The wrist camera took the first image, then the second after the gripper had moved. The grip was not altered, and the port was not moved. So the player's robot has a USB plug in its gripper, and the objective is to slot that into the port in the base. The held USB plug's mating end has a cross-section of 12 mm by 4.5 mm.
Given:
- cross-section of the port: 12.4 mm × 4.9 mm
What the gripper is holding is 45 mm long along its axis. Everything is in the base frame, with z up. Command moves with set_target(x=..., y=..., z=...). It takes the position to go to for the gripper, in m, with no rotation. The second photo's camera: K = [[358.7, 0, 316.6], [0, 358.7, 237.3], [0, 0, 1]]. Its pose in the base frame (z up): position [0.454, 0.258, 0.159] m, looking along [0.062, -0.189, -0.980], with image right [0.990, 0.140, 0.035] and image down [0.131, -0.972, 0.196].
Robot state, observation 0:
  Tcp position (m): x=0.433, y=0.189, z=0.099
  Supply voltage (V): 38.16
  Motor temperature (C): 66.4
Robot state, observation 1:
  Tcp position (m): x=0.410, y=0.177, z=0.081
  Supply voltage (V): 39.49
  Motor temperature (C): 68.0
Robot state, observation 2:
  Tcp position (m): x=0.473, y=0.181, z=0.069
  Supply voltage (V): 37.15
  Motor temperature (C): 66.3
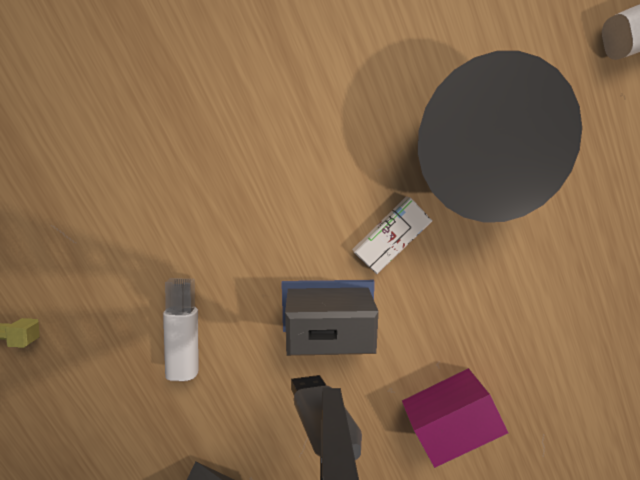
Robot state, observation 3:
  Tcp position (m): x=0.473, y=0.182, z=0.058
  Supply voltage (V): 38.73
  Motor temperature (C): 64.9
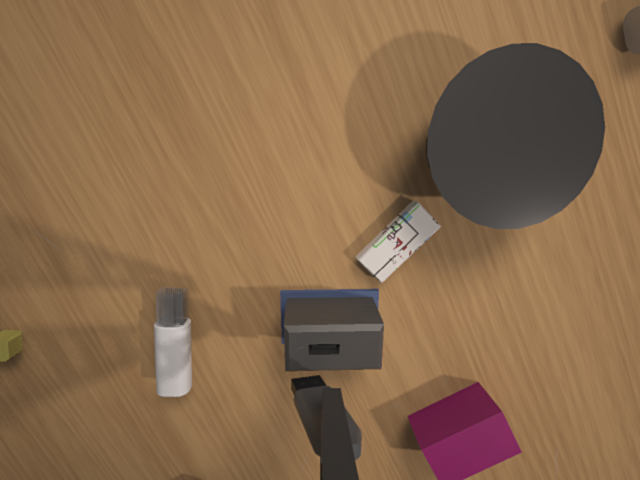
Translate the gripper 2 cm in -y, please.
set_target(x=0.473, y=0.162, z=0.058)
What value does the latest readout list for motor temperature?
64.9 C
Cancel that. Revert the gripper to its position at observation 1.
set_target(x=0.410, y=0.177, z=0.081)
